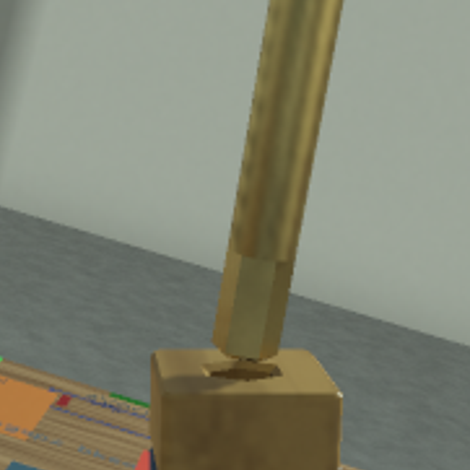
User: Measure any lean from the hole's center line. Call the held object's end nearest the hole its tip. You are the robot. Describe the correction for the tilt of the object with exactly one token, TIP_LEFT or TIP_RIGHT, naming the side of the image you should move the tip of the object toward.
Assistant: TIP_RIGHT
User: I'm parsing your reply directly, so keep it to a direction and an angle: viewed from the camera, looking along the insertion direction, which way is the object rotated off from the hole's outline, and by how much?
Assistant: counterclockwise 17.8°
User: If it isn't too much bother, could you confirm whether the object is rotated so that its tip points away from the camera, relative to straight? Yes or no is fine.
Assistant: Yes
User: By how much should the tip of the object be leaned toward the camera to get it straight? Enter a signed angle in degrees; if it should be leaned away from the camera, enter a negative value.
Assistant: 5.0°
